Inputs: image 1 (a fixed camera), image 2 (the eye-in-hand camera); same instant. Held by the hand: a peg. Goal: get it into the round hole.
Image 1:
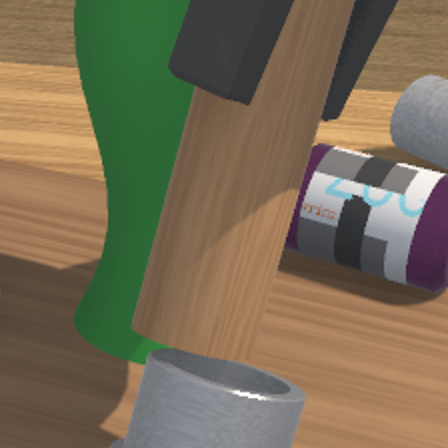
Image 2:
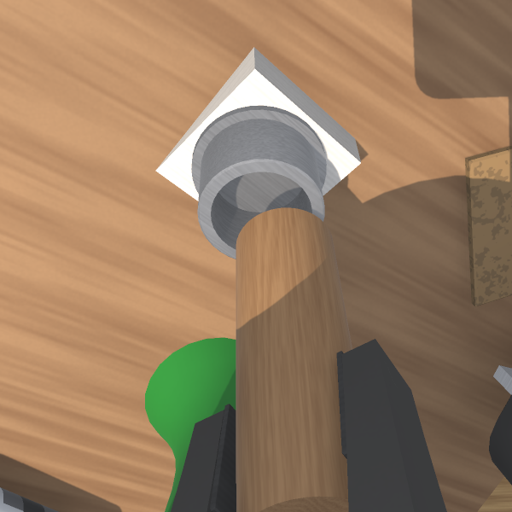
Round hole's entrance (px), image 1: (227, 372)
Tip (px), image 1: (191, 341)
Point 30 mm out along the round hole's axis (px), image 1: (279, 189)
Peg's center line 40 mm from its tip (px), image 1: (258, 98)
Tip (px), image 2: (284, 248)
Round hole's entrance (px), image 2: (261, 215)
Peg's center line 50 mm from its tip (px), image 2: (303, 454)
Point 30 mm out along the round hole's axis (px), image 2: (267, 318)
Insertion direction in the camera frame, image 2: [-0.08, -0.63, 0.77]
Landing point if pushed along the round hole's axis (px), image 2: (284, 239)
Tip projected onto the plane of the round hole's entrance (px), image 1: (186, 357)

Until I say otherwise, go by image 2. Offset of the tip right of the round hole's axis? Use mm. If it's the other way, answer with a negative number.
4.2

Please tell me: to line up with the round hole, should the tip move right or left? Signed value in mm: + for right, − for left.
-4.2

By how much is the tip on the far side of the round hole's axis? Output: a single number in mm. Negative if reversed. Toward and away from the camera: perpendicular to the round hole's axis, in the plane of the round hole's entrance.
6.5
